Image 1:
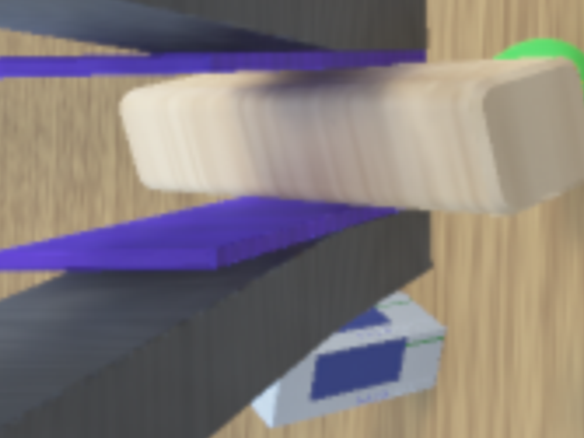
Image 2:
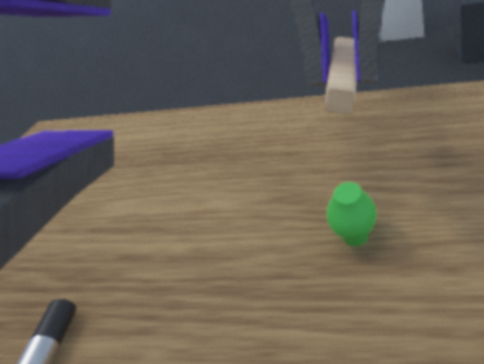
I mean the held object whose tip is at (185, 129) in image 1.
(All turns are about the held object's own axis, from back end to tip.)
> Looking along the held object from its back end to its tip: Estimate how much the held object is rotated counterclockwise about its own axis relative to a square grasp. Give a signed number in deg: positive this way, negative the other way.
11.9

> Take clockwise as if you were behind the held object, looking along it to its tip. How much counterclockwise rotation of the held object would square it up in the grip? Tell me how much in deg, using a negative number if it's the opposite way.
-11.9

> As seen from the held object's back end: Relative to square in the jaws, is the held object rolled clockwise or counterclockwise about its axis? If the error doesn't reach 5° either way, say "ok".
counterclockwise

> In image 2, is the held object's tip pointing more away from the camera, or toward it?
toward
